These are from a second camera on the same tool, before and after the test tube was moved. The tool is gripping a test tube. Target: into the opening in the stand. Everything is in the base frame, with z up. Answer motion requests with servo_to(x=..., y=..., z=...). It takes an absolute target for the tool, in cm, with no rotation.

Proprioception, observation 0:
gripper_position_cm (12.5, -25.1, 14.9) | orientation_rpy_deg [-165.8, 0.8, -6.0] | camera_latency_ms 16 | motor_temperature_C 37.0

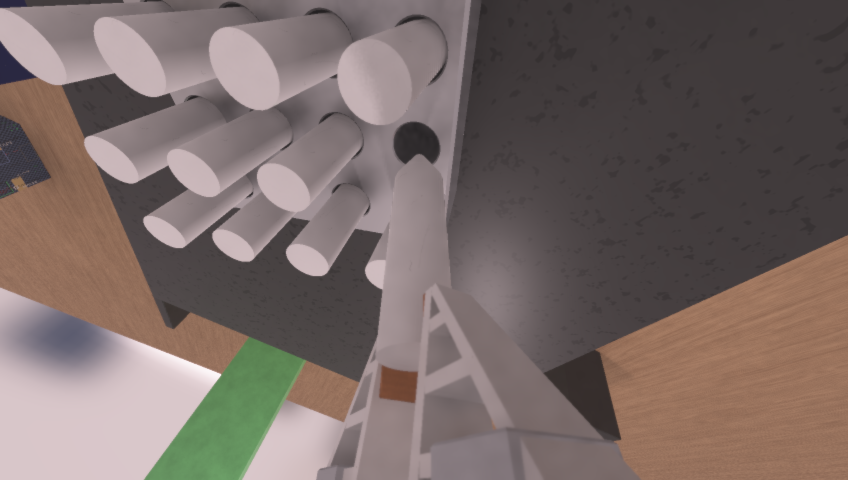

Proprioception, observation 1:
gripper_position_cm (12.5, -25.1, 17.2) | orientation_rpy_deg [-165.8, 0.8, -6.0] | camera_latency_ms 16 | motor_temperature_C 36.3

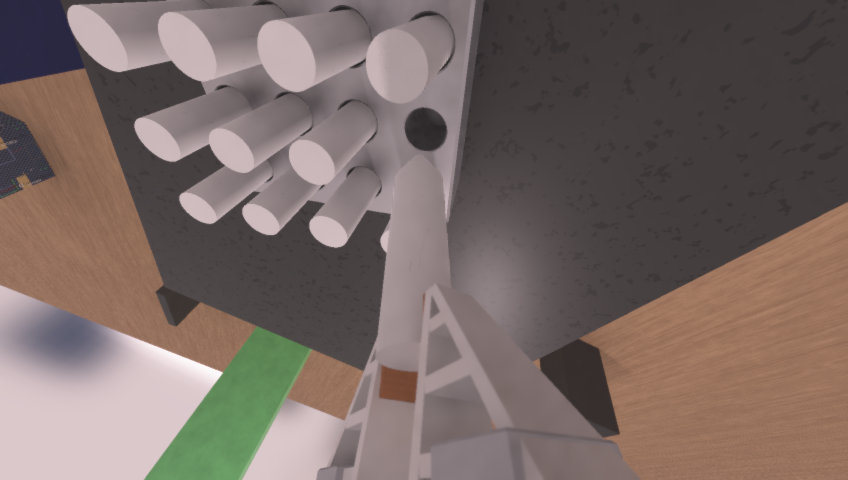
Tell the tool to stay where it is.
servo_to(x=12.5, y=-25.1, z=17.2)
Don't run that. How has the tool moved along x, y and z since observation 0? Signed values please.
(0.0, 0.0, 2.3)
